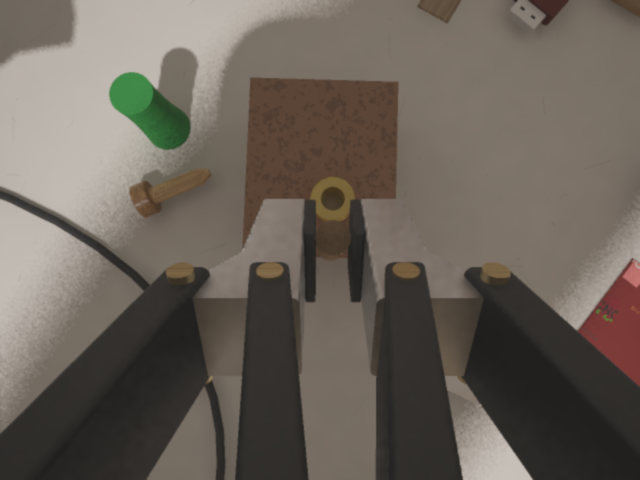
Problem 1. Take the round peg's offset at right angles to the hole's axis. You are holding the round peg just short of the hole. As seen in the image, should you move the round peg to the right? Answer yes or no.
Yes
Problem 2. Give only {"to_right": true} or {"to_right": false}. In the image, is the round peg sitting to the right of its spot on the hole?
{"to_right": false}
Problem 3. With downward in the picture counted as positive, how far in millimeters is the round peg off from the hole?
+18 mm
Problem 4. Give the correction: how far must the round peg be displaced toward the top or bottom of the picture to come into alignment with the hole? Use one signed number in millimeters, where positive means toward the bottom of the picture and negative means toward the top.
-18 mm
